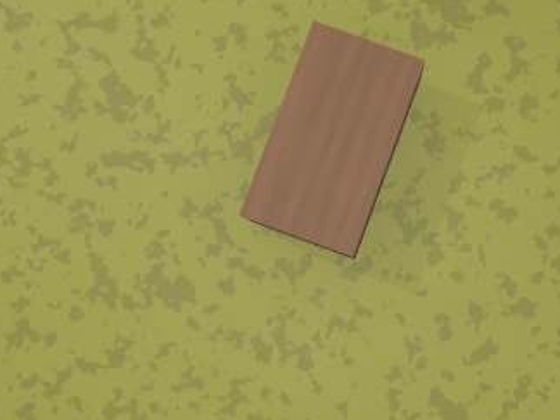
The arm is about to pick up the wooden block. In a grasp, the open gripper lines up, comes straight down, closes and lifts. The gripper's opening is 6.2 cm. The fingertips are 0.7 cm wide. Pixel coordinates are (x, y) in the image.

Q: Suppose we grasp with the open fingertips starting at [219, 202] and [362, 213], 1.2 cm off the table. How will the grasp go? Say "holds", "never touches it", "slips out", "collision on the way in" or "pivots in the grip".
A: collision on the way in
